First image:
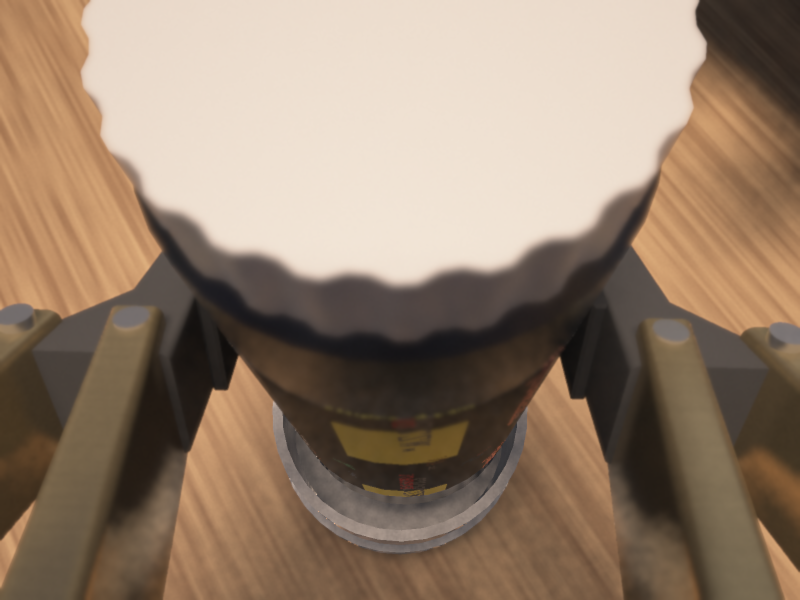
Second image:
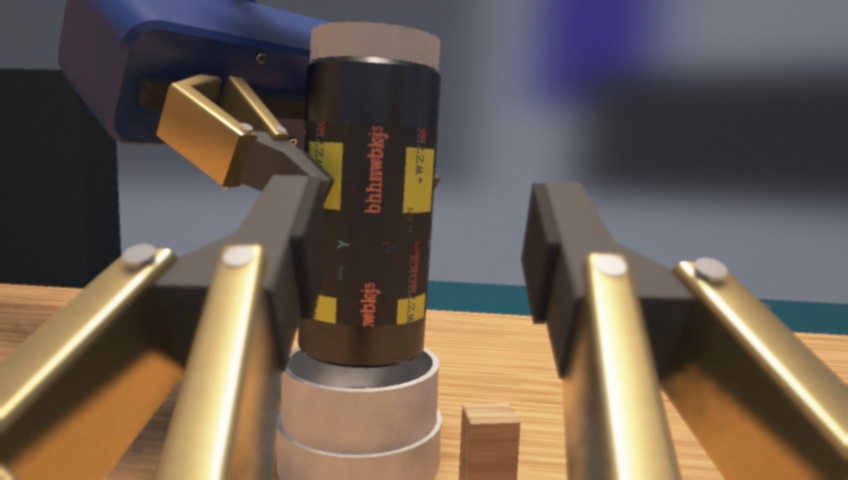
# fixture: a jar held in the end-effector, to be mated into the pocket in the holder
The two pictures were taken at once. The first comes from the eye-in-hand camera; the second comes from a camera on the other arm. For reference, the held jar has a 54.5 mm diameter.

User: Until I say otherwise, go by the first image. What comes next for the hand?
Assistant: It's lined up and straight, so push it straight in.
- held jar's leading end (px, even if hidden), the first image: [405, 396]
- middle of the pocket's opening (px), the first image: [400, 406]
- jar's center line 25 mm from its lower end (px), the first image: [404, 368]
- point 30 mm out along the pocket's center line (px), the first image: [401, 376]
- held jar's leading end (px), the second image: [361, 347]
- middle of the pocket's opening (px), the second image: [361, 360]
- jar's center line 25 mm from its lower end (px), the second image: [364, 291]
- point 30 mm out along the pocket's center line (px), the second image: [362, 293]
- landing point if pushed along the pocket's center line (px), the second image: [361, 361]
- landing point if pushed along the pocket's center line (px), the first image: [405, 402]
